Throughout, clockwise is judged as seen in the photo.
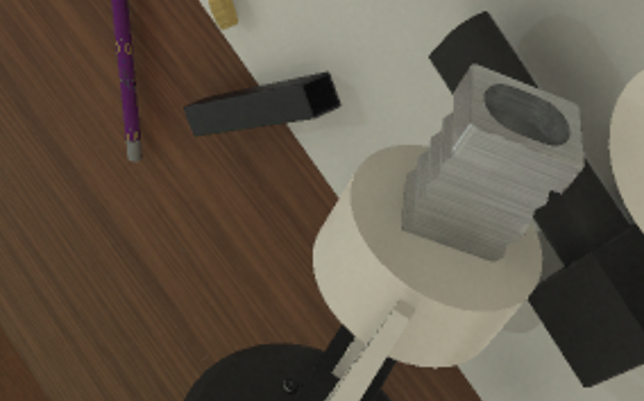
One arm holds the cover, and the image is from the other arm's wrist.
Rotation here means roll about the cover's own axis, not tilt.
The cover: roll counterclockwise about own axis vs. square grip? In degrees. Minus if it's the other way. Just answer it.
21
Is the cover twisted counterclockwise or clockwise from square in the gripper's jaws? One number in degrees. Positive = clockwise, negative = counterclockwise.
-21
